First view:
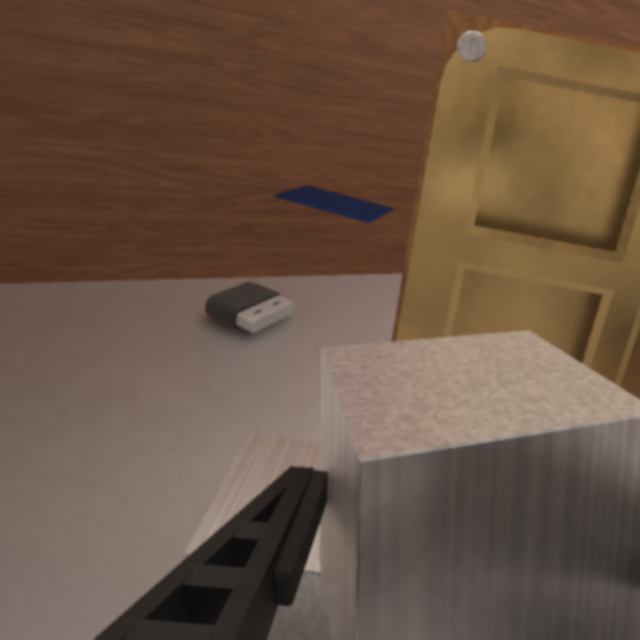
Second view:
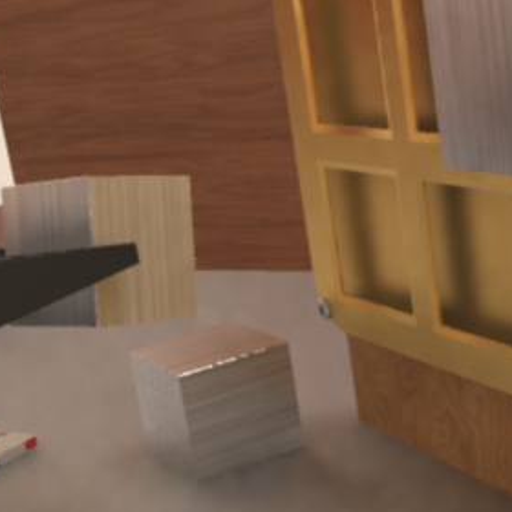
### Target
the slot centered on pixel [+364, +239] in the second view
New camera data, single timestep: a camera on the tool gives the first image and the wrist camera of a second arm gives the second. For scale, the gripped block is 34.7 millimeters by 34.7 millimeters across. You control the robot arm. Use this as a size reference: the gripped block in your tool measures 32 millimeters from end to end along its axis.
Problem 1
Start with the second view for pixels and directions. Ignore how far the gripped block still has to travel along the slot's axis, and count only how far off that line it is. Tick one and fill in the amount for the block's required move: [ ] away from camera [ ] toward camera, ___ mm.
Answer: Toward camera, 19 mm

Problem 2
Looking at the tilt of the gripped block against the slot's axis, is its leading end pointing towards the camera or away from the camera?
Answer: Away

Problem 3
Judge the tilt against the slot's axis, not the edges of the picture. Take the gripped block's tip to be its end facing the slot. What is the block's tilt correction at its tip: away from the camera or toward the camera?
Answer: The tip needs 23° toward the camera.

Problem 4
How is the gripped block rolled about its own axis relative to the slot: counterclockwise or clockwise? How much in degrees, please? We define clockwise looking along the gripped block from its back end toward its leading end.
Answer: Counterclockwise, 7 degrees

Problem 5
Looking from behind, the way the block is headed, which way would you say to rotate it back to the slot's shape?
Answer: Clockwise.

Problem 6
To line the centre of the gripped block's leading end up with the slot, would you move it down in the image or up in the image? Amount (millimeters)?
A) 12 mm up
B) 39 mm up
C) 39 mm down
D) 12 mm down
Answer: D

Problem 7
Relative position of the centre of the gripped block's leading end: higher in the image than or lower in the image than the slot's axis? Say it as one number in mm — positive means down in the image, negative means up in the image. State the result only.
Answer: -12

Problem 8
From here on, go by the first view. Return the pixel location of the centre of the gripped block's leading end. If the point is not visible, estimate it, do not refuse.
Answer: (428, 440)

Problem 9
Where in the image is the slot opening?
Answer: (519, 344)

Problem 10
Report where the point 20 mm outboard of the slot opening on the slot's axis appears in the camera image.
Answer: (526, 389)

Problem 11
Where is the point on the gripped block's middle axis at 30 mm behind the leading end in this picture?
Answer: (510, 573)

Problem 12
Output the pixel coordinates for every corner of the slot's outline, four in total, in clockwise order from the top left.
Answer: (465, 269), (604, 296), (568, 413), (440, 390)

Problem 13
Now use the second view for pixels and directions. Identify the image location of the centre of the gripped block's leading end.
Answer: (147, 249)

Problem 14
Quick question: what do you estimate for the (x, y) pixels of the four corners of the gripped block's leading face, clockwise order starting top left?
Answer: (100, 186), (189, 175), (198, 316), (109, 316)

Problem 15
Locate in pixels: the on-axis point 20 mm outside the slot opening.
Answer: (297, 258)

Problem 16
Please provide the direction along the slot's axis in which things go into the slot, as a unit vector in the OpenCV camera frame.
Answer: [0.89, -0.26, 0.38]

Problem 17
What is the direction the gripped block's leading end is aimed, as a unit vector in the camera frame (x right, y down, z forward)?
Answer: [0.70, -0.08, 0.71]

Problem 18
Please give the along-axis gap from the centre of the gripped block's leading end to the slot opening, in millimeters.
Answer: 51 mm

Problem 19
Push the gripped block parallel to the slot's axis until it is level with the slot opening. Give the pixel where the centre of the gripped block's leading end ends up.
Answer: (321, 204)

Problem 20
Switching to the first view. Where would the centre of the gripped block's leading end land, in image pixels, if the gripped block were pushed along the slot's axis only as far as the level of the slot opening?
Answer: (444, 305)
